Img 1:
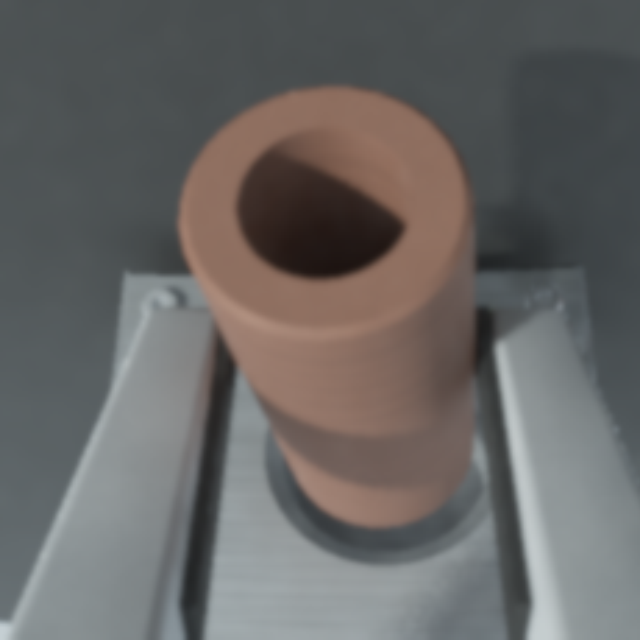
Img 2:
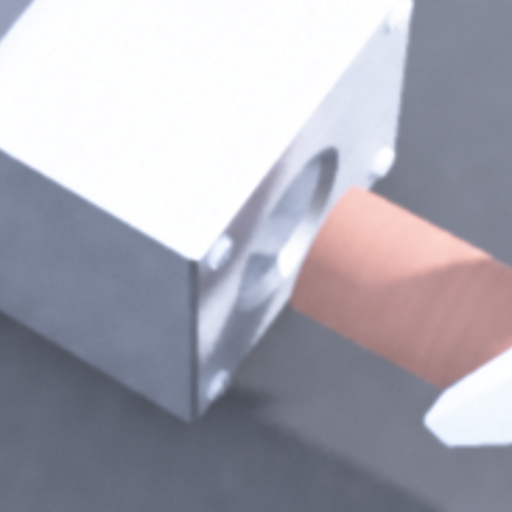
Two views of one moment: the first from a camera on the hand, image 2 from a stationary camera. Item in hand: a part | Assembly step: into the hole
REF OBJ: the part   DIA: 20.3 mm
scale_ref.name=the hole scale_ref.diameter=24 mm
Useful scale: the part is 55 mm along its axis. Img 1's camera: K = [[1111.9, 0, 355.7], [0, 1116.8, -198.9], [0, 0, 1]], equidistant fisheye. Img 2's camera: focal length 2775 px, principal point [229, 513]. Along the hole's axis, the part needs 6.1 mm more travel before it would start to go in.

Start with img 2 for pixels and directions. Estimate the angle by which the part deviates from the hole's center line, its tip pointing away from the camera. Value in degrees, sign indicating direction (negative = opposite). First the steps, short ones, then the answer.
If it were straight, the part would be seen about 76° from end-on
It's seen about 79° from end-on
Its back end leans 79 - 76 = 3° farther from the camera, so its tip points closer to the camera
Answer: -3
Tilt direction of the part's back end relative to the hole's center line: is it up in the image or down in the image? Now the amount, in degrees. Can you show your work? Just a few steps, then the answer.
Tip at [324, 246]
30 mm back along its center line: [502, 342]
If it were straight, that would be at [498, 346]
The difference has a component of 5.3 px up in the image
At about 6.9 px/mm, that's 5.3 / 6.9 = 0.8 mm
Its back end leans asin(0.8 / 30) = 2° that way, so its tip points down in the image
Answer: 2 degrees up
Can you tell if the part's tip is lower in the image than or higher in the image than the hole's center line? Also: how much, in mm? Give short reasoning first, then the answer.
Tip at [324, 246], hole at [288, 229]
Gap along the axis ≈ 6.1 mm
Pushed straight in, it lands at [289, 226]
Its miss has a component of 3.3 px up in the image
Scale that way ≈ 6.78 px/mm
Offset = 3.3 / 6.78 = 0.5 mm
Answer: 0.5 mm higher
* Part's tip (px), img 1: [381, 440]
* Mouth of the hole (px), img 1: [386, 451]
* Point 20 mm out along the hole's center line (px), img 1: [381, 400]
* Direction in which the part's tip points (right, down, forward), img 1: [0.09, 0.76, 0.64]
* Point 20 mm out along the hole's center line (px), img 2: [403, 295]
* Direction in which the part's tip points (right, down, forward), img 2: [-0.86, -0.48, 0.18]
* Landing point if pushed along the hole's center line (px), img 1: [383, 454]
